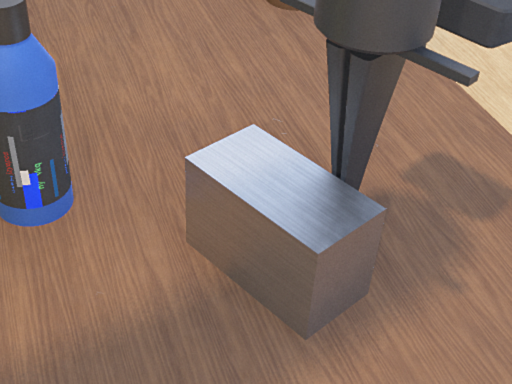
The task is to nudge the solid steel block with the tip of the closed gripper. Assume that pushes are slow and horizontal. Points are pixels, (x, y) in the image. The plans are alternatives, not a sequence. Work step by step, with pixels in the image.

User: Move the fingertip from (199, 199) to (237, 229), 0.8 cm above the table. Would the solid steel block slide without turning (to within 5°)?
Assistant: Center of mass: (278, 226)
The line of the push goes through the center of mass.
That leaves almost no lever to turn it.
Answer: Yes

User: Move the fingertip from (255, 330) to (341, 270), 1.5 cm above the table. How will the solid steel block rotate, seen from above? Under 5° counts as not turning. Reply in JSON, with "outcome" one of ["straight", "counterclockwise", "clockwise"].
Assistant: Center of mass: (278, 226)
Looking along the push, its line passes 3.8 cm right of the center of mass.
Pushing on the right turns it counterclockwise.
Answer: {"outcome": "counterclockwise"}

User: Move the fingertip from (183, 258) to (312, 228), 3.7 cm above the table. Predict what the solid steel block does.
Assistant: Center of mass: (278, 226)
Looking along the push, its line passes 1.1 cm right of the center of mass.
Pushing on the right turns it counterclockwise.
Answer: It slides, and turns counterclockwise by about 20° (seen from above).
